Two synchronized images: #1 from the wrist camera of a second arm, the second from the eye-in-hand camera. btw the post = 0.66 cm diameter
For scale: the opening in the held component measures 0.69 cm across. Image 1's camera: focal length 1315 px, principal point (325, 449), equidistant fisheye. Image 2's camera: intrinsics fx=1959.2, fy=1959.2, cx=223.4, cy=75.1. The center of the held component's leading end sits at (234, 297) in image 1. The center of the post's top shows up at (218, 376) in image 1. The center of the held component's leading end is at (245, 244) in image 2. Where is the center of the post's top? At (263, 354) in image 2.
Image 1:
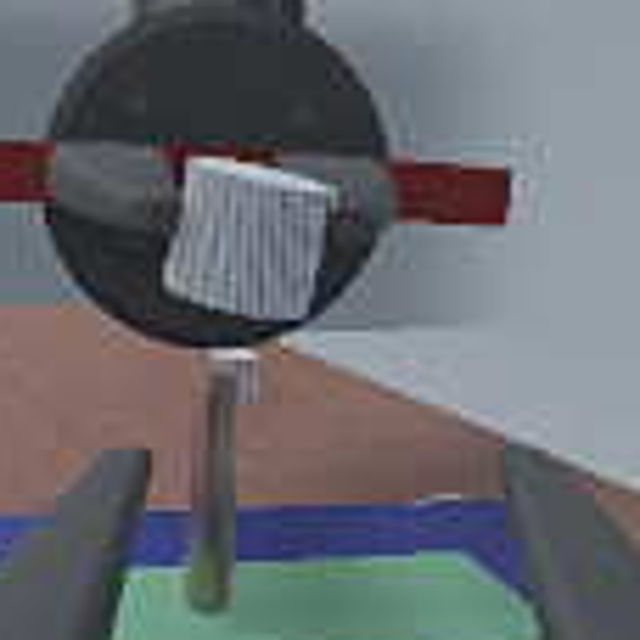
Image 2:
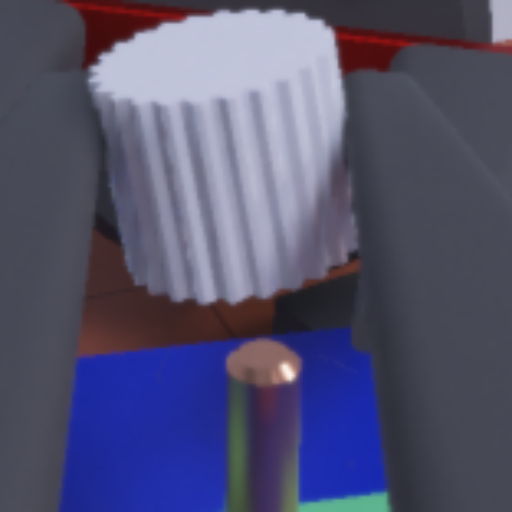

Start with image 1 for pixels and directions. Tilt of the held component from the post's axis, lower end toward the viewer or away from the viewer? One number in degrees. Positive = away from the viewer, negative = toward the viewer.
3.2

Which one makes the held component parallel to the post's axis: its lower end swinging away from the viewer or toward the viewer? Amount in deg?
Toward, 3.2°

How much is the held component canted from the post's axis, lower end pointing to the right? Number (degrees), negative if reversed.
-9.7

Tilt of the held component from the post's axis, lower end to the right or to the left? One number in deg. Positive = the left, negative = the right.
9.7
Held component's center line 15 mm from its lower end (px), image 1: (259, 192)
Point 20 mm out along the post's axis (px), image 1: (226, 233)
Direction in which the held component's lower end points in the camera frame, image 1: [-0.24, 0.93, 0.29]
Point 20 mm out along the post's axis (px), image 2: (265, 151)
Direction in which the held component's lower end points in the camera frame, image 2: [0.16, 0.92, 0.36]
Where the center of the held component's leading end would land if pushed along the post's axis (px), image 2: (244, 355)
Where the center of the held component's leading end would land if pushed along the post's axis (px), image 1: (230, 376)
